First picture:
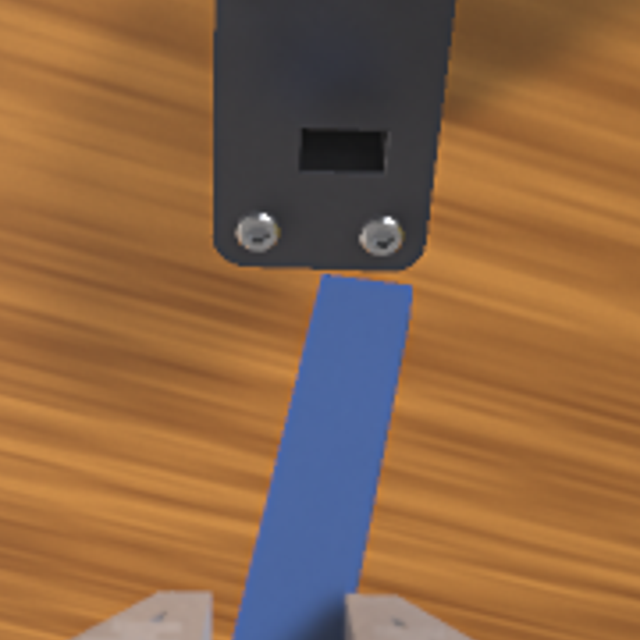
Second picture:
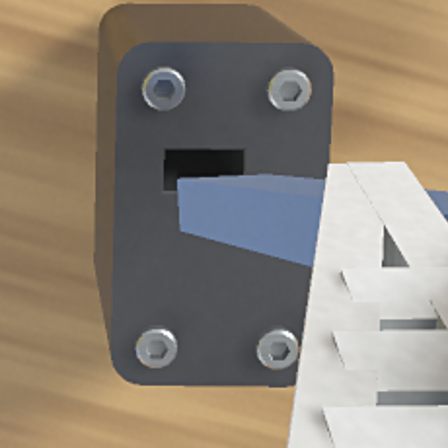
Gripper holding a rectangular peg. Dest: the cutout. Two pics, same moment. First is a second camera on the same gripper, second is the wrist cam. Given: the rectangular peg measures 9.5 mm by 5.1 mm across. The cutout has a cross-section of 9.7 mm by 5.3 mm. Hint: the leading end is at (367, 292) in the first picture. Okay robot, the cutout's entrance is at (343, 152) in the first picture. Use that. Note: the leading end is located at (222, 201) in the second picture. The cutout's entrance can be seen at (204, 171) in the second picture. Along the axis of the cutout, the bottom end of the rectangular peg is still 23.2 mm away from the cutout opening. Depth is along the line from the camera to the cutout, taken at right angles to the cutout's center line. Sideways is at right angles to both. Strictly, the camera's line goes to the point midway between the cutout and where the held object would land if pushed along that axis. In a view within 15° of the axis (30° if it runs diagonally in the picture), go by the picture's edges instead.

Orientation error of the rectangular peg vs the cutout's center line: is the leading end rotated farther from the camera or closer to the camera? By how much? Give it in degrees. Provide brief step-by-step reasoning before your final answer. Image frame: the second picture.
Leading end at (222, 201)
20 mm back along its center line: (308, 216)
If it were straight, that would be at (266, 281)
The difference has a component of 32.0 px closer to the camera
At about 11.59 px/mm, that's 32.0 / 11.59 = 2.8 mm
Its back end leans asin(2.8 / 20) = 8° that way, so its leading end points farther from the camera
Answer: Farther, 8 degrees
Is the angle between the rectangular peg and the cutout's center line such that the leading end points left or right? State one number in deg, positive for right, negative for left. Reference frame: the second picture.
-16
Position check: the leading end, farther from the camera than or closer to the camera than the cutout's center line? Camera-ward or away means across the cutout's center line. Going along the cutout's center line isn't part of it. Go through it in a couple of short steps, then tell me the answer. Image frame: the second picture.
The second picture: leading end at (222, 201), cutout at (204, 171)
The first picture: leading end at (367, 292), cutout at (343, 152)
Let g be the gap along the axis, d the offset away from the second picture's camera, and s the offset to the right in the second picture
s ≈ 0.1 mm
In the second picture it looks 3.5 mm out along the axis: 0.33 g + 0.94 d = 3.5
In the first picture it looks 14.4 mm out along the axis: 0.46 g - 0.82 d + 0.35 s = 14.4
Solving: g = 23.3 mm, d = -4.5 mm
Answer: Closer
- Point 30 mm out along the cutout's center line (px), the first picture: (350, 294)
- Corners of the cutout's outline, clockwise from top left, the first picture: (302, 129), (387, 132), (383, 174), (300, 171)
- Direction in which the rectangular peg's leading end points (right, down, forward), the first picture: [0.21, -0.81, 0.55]
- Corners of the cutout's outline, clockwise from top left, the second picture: (164, 149), (245, 150), (243, 192), (163, 191)
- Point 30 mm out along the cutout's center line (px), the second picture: (257, 266)
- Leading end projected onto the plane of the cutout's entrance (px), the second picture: (186, 138)
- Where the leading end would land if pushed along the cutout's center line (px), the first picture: (360, 184)
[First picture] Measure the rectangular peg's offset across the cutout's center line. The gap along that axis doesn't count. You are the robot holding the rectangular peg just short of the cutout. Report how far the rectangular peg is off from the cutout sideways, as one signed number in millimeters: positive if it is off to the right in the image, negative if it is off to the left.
+1.7 mm
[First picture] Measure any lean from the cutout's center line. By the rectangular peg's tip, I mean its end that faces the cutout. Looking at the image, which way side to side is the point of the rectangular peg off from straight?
Right
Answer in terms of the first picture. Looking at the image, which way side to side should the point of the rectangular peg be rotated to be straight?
Left
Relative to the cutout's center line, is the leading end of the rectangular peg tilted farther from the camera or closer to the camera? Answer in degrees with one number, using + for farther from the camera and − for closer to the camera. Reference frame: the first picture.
-14
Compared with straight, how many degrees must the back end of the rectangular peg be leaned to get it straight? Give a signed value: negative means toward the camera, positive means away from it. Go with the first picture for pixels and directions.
-14°
